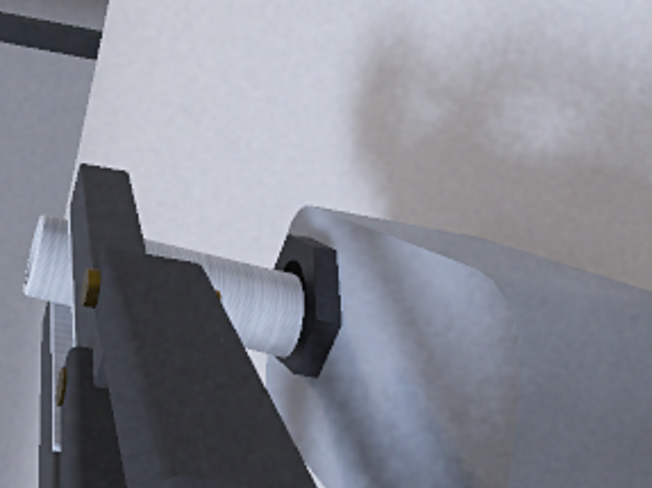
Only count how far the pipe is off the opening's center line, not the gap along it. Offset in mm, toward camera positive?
3.8 mm
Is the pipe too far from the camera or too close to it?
Too close to the camera, by 3.8 mm.
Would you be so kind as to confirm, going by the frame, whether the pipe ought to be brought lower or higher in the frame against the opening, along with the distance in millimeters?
Higher, 2.7 mm
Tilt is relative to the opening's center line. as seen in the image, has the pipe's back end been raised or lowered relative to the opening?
it's been raised.
